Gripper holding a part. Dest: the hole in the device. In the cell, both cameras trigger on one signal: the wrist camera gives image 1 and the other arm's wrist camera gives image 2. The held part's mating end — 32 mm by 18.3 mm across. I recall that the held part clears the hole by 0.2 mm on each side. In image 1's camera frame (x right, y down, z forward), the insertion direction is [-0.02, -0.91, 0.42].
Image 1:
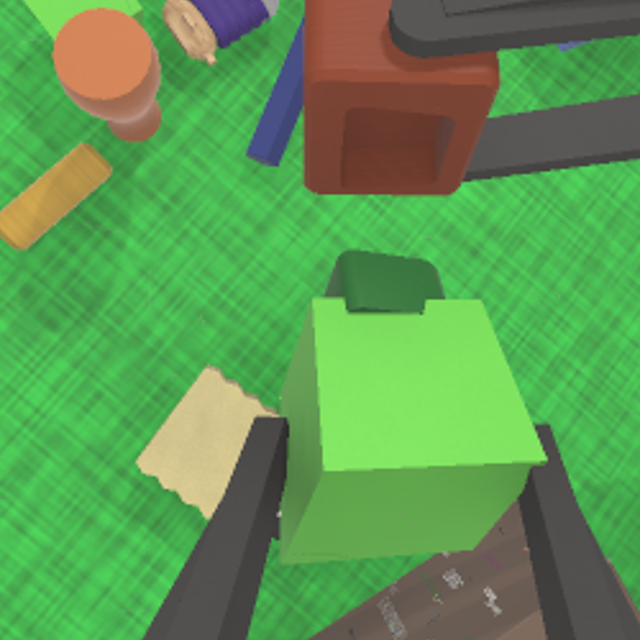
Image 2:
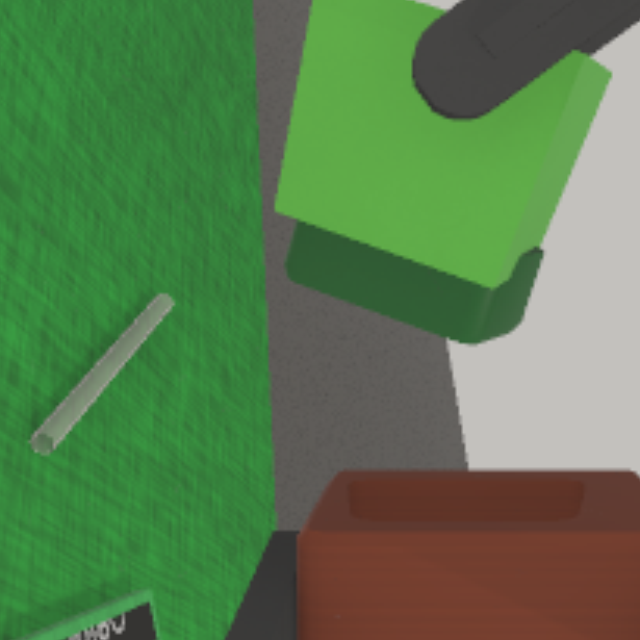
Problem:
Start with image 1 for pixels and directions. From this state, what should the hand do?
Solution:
Tilt the part's tail end 8° left and 17° away from the camera, pivoting on its leading end. Twist it 12° counterclockwise, as seen from its tail end. Shift the part 5 mm right and 9 mm toward the camera. Then guide it straight in.
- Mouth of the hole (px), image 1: [394, 153]
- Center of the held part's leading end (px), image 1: [369, 304]
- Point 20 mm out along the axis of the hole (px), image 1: [397, 259]
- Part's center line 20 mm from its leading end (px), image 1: [388, 407]
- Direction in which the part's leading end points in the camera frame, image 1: [-0.16, -0.73, 0.66]
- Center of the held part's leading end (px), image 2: [394, 301]
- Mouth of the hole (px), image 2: [465, 498]
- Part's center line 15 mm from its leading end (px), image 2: [428, 194]
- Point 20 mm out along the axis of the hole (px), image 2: [465, 344]
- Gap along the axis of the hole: 25 mm
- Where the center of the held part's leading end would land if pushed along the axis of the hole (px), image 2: [395, 490]
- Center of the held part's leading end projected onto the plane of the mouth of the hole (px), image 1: [367, 175]
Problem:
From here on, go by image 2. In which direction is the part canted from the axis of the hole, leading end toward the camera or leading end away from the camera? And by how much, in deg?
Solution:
8° away
